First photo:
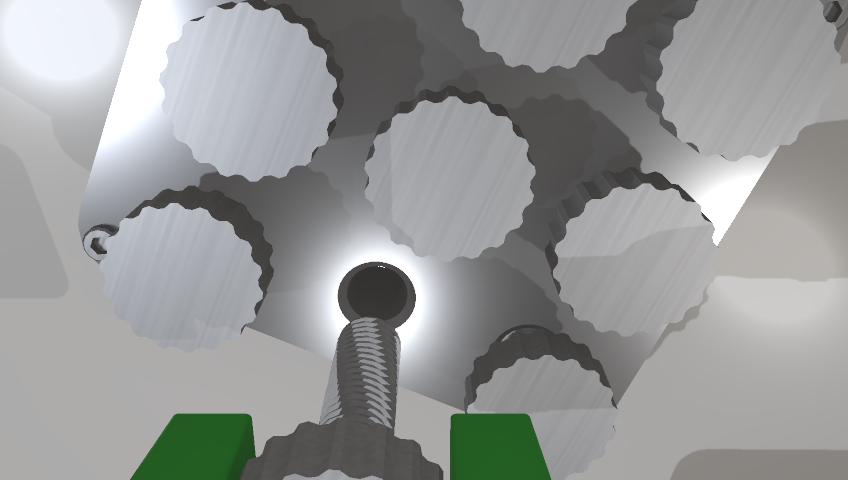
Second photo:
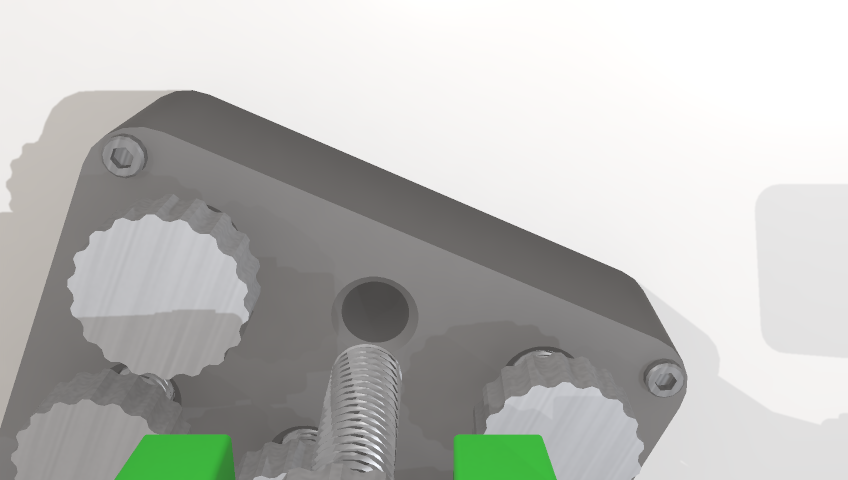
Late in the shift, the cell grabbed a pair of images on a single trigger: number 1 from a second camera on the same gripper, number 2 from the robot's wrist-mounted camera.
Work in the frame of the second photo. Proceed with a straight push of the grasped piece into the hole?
Yes. It's lined up and straight, so slide it straight in.
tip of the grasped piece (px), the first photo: (369,343)
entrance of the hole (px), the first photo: (376,297)
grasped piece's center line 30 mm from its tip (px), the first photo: (351,465)
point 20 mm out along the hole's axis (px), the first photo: (368,353)
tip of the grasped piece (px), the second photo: (367,372)
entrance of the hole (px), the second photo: (374,316)
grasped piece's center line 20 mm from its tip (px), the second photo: (354,457)
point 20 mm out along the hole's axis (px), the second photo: (365,381)
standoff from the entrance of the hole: 17.2 mm
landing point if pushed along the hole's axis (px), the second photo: (374,318)
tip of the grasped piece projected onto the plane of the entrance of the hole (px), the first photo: (376,296)
